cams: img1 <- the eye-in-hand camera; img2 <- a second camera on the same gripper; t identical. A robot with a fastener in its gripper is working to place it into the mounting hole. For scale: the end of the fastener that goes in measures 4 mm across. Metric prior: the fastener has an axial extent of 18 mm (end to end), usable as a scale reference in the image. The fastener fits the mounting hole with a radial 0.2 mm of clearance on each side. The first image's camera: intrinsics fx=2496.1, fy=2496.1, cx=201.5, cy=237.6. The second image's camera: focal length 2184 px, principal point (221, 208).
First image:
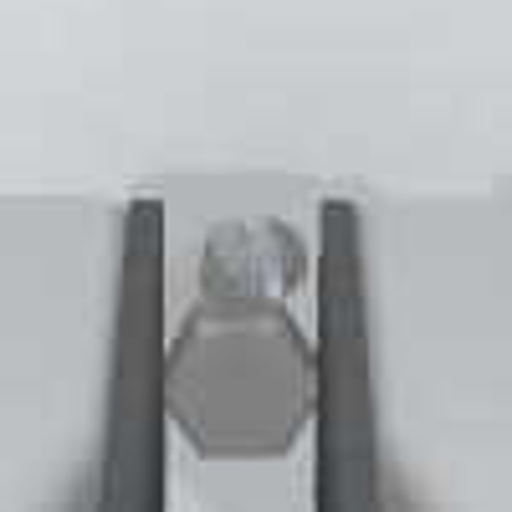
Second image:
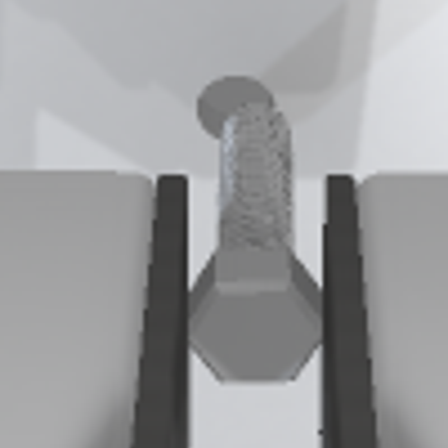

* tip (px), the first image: (241, 254)
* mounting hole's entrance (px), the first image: (264, 259)
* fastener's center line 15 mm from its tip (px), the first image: (241, 366)
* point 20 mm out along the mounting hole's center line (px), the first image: (267, 414)
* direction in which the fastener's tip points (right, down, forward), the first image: [0.02, -0.32, 0.95]
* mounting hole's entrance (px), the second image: (236, 109)
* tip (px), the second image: (256, 132)
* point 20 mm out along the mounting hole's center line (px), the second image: (231, 333)
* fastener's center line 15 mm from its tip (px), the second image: (255, 297)
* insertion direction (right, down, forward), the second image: [0.02, -0.57, 0.82]
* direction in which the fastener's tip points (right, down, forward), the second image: [0.02, -0.57, 0.82]
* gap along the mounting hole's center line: 1.2 mm
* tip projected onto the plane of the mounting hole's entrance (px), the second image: (256, 120)
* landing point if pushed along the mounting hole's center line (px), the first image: (241, 246)
